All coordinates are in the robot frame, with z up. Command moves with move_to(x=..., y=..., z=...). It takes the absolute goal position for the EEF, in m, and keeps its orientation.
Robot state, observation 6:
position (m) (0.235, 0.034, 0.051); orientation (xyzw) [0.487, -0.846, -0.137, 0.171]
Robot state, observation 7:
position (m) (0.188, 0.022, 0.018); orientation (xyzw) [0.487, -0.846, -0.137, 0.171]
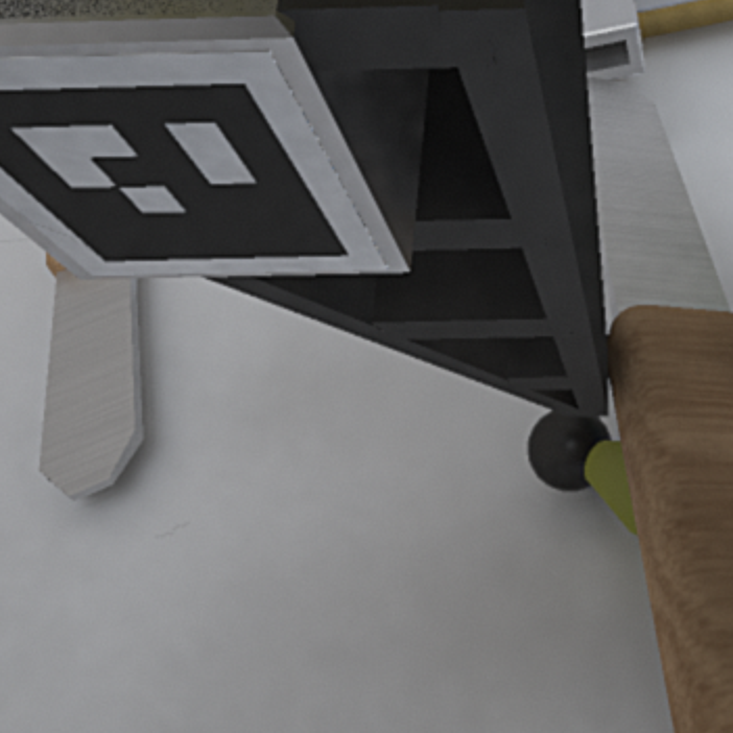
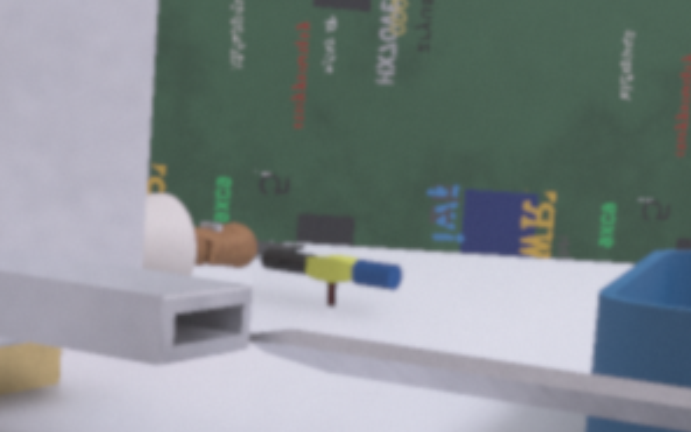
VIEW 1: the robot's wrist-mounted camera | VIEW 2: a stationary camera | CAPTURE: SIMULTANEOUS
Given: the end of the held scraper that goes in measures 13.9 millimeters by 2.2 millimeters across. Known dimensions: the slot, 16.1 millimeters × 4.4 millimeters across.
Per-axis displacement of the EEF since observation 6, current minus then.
(-0.047, -0.012, -0.033)
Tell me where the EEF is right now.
(0.188, 0.022, 0.018)
